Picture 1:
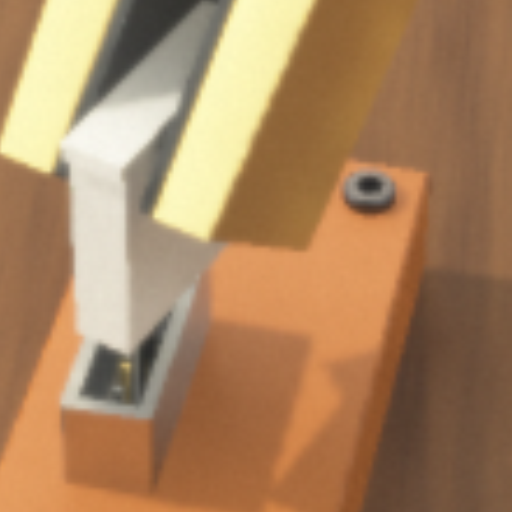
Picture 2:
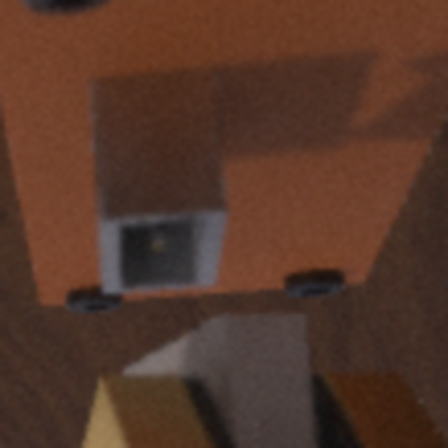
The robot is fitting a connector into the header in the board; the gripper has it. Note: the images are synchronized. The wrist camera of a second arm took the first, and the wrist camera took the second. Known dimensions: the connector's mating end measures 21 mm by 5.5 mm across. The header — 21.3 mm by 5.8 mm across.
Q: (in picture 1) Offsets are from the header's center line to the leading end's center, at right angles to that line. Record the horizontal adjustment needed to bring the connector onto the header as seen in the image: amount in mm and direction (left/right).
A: 2.8 mm left

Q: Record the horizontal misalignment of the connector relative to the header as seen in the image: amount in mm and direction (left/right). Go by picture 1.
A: 2.8 mm right

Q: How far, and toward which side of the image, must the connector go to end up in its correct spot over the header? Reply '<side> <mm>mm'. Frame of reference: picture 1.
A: left 2.8mm

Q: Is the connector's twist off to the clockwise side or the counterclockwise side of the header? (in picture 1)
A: clockwise
